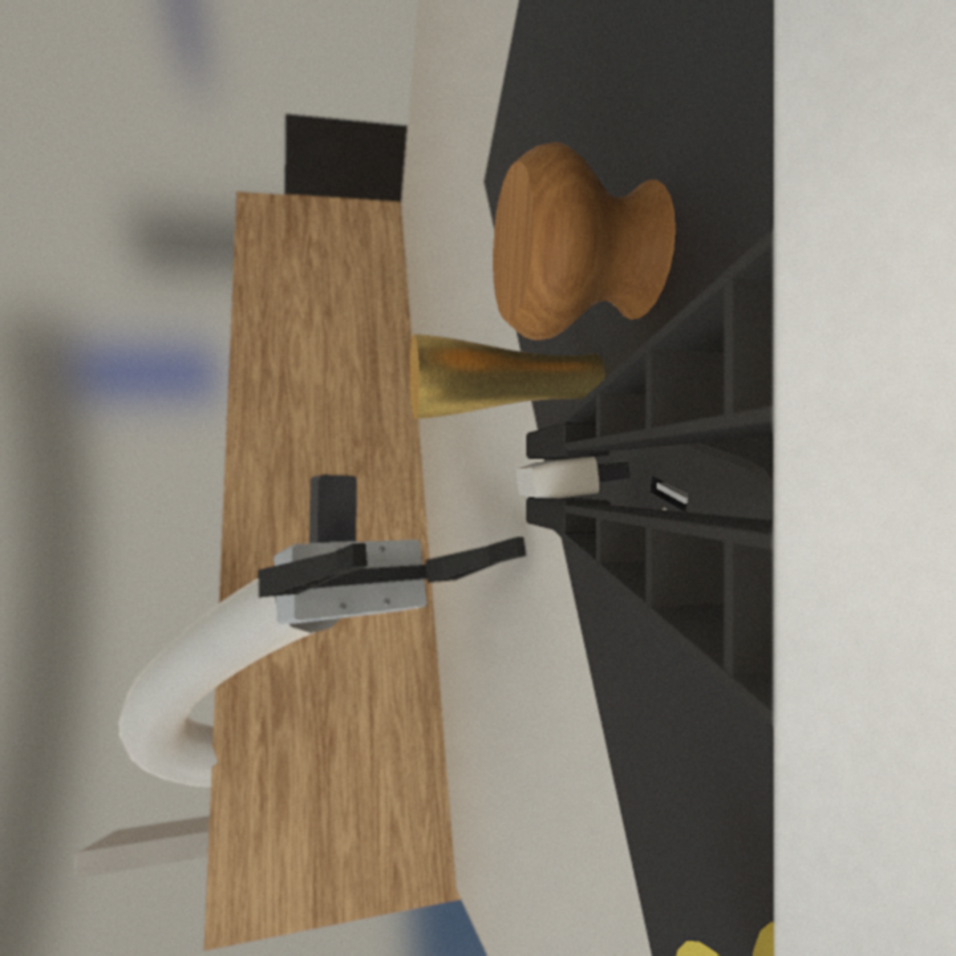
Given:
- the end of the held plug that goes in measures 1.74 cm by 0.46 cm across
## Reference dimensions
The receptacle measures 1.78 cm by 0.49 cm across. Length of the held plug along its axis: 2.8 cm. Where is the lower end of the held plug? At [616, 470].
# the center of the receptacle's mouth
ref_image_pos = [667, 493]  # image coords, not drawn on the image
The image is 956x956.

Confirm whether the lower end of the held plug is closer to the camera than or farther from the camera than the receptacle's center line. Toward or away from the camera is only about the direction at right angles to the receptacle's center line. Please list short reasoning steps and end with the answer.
Tip at [616, 470], receptacle at [667, 493]
Gap along the axis ≈ 6.6 mm
Pushed straight in, it lands at [636, 469]
Its miss has a component of 29.8 px farther from the camera
Scale that way ≈ 1.85 px/mm
Offset = 29.8 / 1.85 = 16.1 mm
=> Farther
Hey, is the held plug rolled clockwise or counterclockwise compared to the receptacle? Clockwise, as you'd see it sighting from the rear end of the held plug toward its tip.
Counterclockwise
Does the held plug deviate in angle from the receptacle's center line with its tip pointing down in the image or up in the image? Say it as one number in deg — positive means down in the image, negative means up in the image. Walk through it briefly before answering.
Tip at [616, 470]
20 mm back along its center line: [551, 478]
If it were straight, that would be at [551, 472]
The difference has a component of 6.2 px down in the image
At about 3.52 px/mm, that's 6.2 / 3.52 = 1.8 mm
Its rear end leans asin(1.8 / 20) = 5° that way, so its tip points up in the image
=> -5
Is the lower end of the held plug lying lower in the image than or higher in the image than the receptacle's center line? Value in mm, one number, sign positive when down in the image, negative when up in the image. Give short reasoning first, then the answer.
Tip at [616, 470], receptacle at [667, 493]
Gap along the axis ≈ 6.6 mm
Pushed straight in, it lands at [636, 469]
Its miss has a component of 24.7 px up in the image
Scale that way ≈ 3.58 px/mm
Offset = 24.7 / 3.58 = 6.9 mm
=> -6.9
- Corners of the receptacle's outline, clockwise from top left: [651, 475], [688, 493], [685, 512], [650, 492]
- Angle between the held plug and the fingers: 92 degrees
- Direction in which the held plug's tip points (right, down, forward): [0.97, -0.13, 0.19]
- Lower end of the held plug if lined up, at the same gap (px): [645, 494]
